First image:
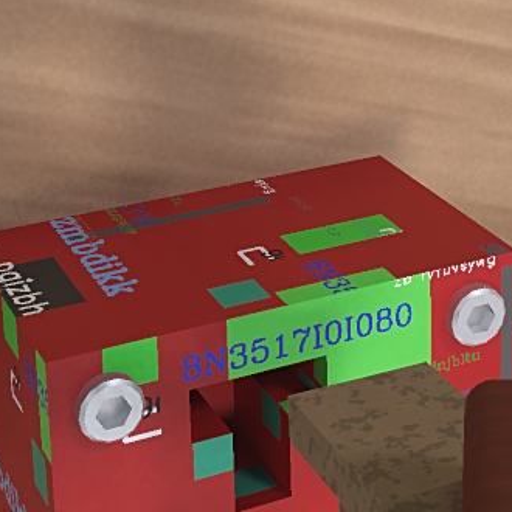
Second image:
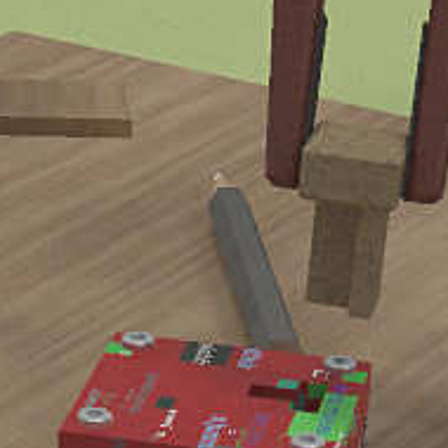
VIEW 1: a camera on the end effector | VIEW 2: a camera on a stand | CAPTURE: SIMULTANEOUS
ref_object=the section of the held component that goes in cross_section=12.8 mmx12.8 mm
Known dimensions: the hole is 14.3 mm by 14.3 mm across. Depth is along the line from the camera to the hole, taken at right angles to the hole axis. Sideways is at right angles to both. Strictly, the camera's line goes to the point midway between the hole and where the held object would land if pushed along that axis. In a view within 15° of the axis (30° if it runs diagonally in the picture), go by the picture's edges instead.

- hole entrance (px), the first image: (261, 439)
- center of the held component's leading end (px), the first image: (360, 447)
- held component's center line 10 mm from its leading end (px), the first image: (412, 503)
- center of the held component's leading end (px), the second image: (340, 303)
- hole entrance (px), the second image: (286, 394)
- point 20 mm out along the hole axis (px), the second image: (292, 295)
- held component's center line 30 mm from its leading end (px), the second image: (358, 148)
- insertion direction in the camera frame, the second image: [-0.06, 0.91, 0.41]
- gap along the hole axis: 20 mm
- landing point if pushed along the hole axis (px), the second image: (333, 402)
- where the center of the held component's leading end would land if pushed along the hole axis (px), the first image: (268, 349)

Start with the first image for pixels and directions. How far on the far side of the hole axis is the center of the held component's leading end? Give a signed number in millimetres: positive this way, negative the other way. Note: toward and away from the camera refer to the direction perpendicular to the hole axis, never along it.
-7

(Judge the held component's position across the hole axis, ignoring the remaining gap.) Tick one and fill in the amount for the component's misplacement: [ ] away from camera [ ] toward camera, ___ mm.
Toward camera, 7 mm

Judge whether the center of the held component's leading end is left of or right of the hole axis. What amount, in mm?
right, 6 mm

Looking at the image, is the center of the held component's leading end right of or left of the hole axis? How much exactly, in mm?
right, 6 mm

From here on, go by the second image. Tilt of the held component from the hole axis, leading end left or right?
left
